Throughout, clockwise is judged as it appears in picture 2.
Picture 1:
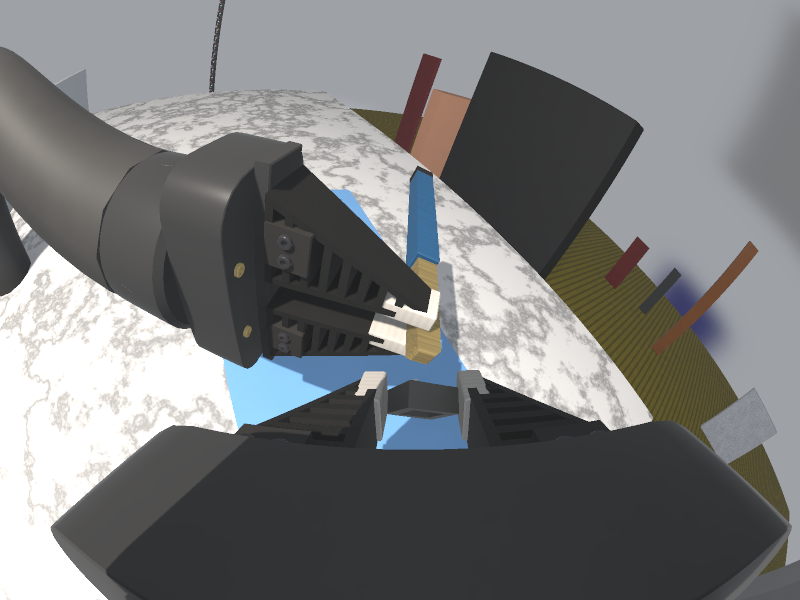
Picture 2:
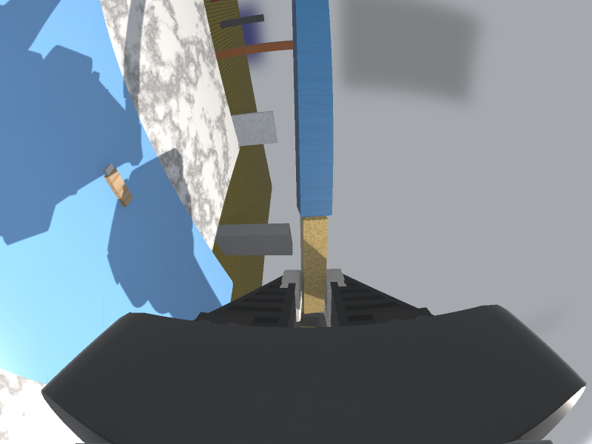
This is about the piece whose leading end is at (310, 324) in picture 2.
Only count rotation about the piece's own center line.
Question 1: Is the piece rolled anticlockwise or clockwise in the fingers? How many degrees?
Anticlockwise, 28.0 degrees
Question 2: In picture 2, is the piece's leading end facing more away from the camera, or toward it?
Toward
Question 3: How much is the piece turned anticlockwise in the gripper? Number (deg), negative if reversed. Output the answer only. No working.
28.0
